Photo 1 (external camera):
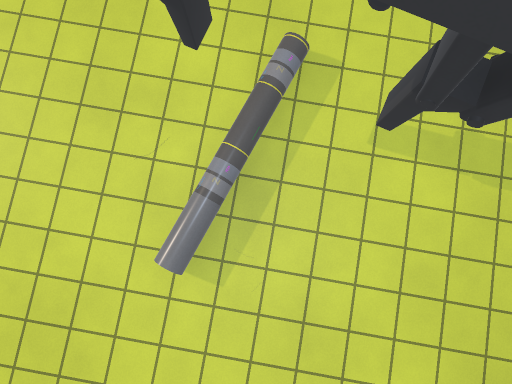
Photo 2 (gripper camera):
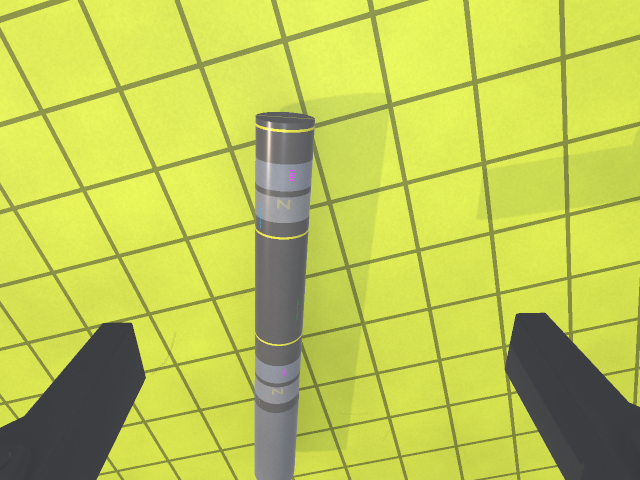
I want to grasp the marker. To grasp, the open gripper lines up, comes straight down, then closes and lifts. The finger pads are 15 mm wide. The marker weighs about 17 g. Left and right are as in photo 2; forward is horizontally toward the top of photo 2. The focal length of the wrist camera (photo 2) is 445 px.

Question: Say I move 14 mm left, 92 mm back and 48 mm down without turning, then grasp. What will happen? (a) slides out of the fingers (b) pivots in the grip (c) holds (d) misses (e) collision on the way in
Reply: c

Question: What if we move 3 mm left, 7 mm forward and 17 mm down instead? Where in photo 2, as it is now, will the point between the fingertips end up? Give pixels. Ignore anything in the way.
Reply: [312, 279]

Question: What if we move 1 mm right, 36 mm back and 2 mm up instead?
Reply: [328, 470]
